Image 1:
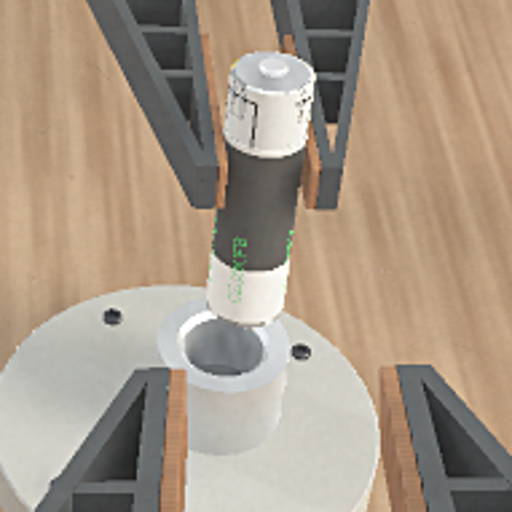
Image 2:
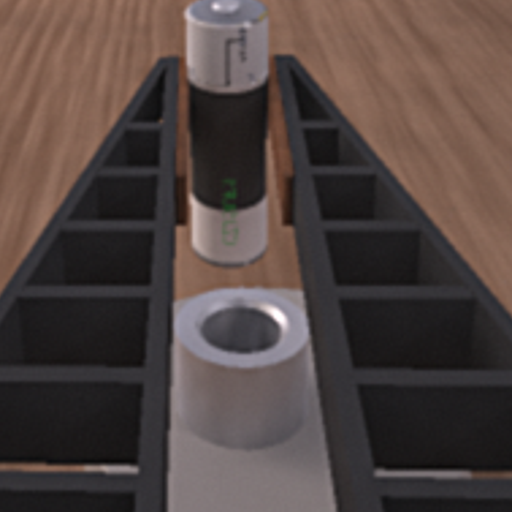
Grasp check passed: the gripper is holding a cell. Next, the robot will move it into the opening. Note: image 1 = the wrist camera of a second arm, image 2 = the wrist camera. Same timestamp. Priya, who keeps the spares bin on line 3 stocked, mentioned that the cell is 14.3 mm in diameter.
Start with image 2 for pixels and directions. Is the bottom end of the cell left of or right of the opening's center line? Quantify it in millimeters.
Left, 2.2 mm
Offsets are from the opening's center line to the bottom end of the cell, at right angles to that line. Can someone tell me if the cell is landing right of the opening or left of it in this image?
It's landing left of it.
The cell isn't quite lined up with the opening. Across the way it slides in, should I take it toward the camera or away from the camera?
toward
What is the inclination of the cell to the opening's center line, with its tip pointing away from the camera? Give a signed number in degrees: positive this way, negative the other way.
+7
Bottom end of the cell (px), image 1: [244, 305]
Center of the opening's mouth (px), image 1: [223, 343]
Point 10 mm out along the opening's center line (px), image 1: [228, 306]
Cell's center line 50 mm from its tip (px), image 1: [272, 71]
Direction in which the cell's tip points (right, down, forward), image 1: [-0.05, 0.79, 0.61]
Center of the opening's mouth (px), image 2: [241, 325]
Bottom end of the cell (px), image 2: [229, 246]
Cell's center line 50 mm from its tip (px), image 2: [226, 9]
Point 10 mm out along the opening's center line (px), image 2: [241, 279]
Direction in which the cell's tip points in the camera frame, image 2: [0.05, 0.91, 0.41]
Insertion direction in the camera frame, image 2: [0.04, 0.95, 0.30]
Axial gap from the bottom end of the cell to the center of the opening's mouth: 14.6 mm
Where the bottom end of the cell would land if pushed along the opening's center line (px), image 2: [230, 311]
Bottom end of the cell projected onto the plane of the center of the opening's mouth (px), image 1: [236, 359]
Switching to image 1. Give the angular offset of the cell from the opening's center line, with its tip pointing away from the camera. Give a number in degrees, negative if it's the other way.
-6
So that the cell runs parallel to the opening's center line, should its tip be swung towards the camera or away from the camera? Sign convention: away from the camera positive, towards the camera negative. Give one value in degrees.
+6
